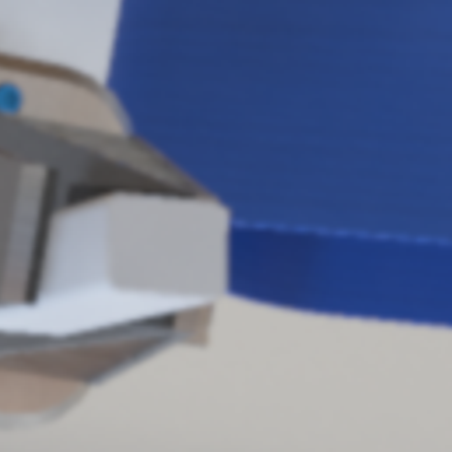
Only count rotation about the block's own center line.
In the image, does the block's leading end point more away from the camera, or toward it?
toward

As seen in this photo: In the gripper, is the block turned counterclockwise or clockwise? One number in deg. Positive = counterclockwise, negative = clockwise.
+4.7

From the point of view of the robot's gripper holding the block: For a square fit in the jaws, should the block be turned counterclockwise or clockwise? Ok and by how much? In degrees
counterclockwise, 4.7°

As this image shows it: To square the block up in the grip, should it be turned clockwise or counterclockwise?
clockwise
